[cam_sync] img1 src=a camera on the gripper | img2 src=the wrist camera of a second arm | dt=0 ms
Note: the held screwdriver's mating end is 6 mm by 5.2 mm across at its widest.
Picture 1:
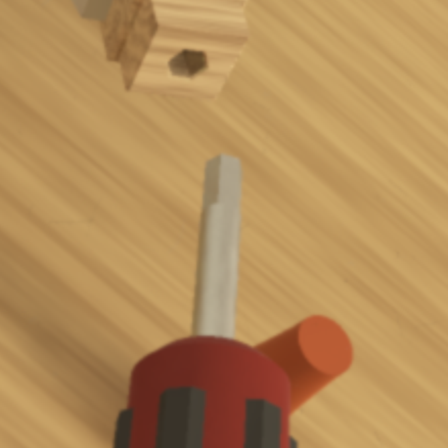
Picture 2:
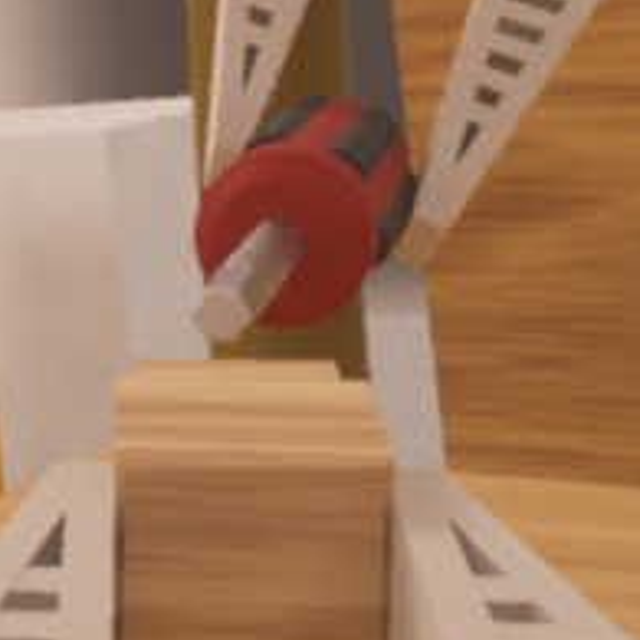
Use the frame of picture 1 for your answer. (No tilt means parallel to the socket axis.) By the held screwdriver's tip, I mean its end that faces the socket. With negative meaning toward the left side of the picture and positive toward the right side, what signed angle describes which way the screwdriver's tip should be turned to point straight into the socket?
-14°
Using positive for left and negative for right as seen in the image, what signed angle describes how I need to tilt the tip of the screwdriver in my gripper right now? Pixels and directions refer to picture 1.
14°
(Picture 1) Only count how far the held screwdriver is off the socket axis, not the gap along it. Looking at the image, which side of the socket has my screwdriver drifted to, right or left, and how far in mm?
Right, 1.6 mm
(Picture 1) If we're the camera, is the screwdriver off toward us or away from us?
toward us
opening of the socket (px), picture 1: [187, 65]
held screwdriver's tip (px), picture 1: [224, 164]
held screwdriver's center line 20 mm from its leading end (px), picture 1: [217, 271]
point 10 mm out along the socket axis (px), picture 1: [198, 109]
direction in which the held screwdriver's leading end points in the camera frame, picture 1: [0.13, -0.84, 0.53]
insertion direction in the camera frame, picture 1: [-0.12, -0.84, 0.53]
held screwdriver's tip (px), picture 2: [220, 315]
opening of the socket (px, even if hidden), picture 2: [232, 447]
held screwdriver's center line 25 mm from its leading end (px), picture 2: [262, 263]
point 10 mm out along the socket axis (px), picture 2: [225, 403]
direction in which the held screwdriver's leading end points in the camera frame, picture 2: [-0.28, 0.08, -0.96]
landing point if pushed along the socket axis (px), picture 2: [235, 409]
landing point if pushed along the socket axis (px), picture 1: [193, 50]
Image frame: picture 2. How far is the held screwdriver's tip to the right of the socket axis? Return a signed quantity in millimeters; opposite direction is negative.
+0.8
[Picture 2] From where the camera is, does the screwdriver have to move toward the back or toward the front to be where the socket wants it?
back
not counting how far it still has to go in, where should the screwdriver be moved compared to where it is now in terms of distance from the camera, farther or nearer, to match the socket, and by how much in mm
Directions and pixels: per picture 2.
farther, 3.2 mm
